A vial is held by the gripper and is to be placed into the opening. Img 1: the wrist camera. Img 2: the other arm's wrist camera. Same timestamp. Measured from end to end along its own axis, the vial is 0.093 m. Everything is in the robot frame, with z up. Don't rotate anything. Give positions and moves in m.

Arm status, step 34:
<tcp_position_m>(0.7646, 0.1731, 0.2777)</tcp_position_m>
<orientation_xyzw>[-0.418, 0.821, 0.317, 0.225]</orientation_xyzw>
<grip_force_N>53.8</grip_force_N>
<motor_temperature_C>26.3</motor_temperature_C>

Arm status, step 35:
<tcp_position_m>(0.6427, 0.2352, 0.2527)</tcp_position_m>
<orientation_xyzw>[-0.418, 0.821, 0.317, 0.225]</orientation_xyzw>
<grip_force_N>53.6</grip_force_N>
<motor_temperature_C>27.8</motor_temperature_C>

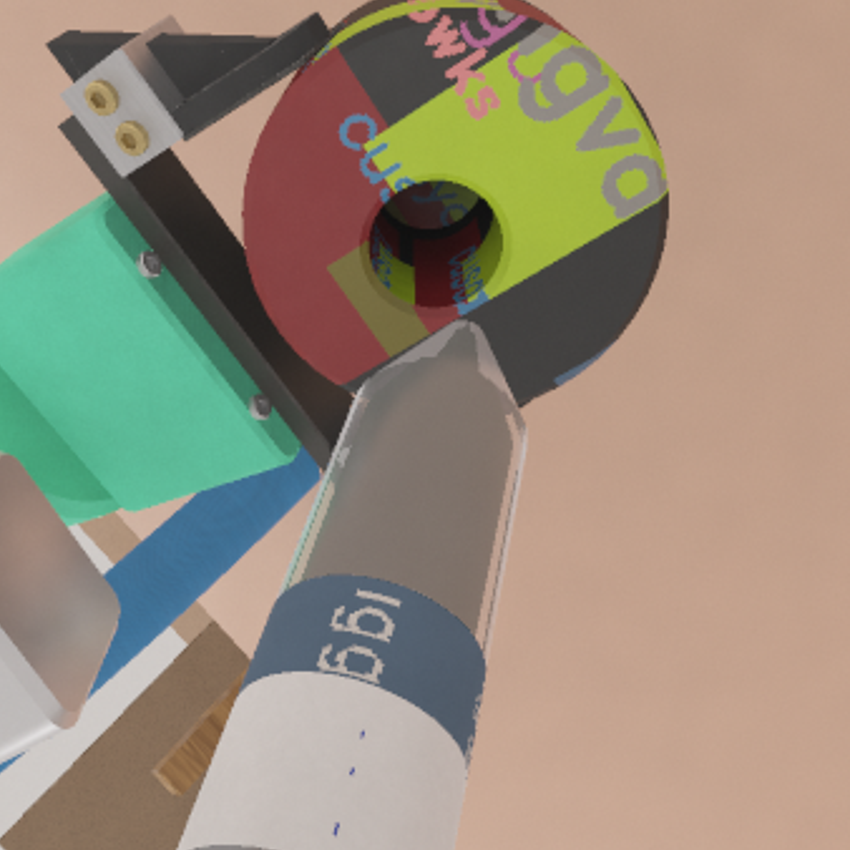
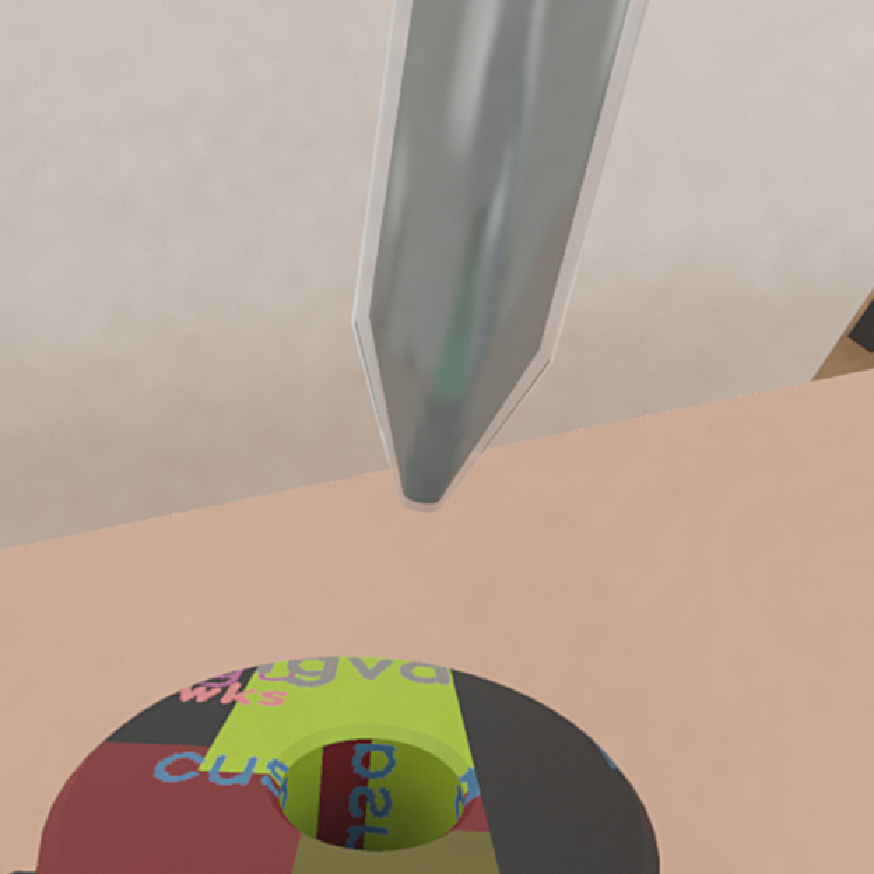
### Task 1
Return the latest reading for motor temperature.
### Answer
27.8 C
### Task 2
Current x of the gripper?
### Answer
0.6427
